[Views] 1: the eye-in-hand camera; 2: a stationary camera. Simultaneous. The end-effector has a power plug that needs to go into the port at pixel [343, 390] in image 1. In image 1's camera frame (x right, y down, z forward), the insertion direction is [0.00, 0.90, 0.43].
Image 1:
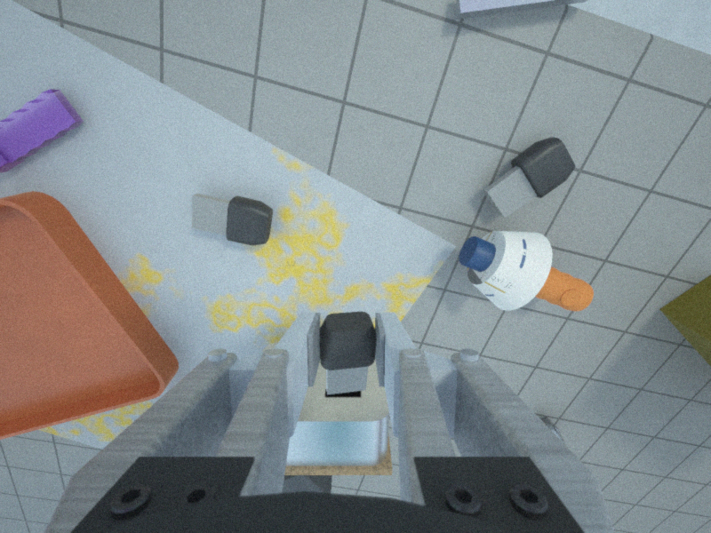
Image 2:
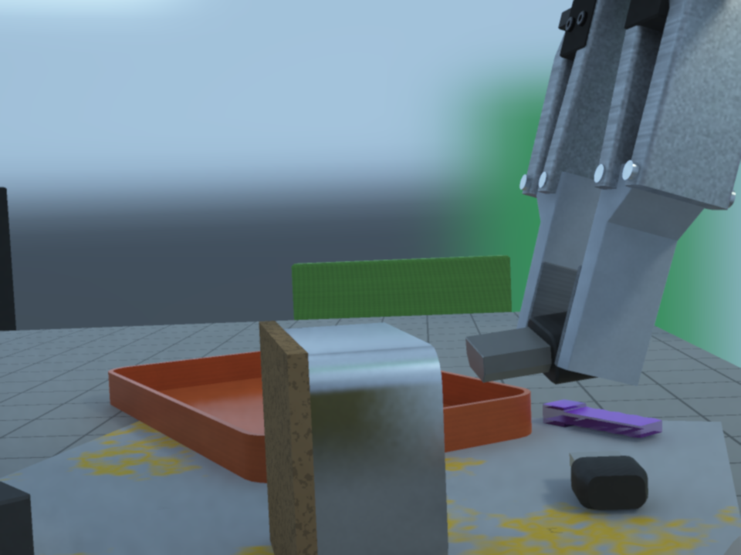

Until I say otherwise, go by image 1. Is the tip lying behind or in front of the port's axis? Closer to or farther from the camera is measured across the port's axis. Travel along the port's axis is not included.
in front
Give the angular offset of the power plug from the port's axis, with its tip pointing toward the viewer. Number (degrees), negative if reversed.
-5
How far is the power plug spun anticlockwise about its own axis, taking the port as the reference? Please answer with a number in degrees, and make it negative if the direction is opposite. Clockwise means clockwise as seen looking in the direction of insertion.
10
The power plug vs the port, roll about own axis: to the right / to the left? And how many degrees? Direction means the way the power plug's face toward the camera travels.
right, 10 degrees
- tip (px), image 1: (345,385)
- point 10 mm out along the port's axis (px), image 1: (342,375)
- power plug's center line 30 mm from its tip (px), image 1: (348,334)
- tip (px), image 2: (474,360)
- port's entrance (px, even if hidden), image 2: (419,405)
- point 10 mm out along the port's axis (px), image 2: (457,402)
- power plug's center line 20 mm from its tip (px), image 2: (549,348)
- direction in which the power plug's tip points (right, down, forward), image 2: [-0.98, 0.14, -0.14]
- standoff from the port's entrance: 14 mm
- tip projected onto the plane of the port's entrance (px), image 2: (419,365)
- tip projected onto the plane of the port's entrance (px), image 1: (345,408)
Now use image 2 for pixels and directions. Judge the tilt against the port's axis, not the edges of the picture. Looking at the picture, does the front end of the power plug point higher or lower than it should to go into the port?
lower
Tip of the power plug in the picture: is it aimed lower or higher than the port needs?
lower
